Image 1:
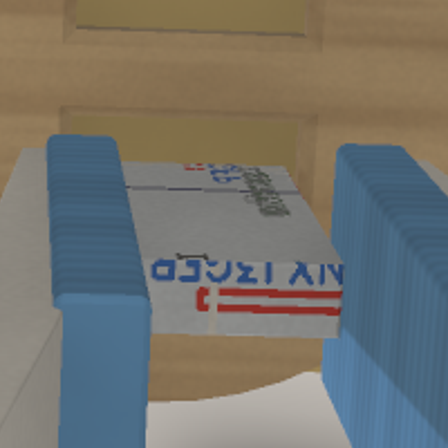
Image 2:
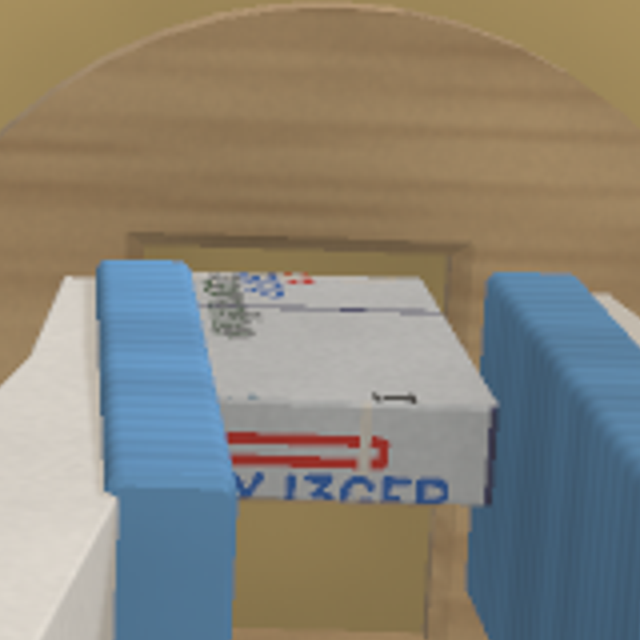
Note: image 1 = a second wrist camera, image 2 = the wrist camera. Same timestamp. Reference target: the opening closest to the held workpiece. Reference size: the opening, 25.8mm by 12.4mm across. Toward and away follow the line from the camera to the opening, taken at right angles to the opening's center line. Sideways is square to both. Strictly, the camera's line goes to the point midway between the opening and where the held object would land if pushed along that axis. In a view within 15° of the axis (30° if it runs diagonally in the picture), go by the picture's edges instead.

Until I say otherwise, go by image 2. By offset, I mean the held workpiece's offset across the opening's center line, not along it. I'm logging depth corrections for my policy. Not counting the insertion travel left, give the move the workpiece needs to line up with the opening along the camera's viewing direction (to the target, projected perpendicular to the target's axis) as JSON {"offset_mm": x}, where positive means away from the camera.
{"offset_mm": 2}
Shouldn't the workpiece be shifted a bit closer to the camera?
No
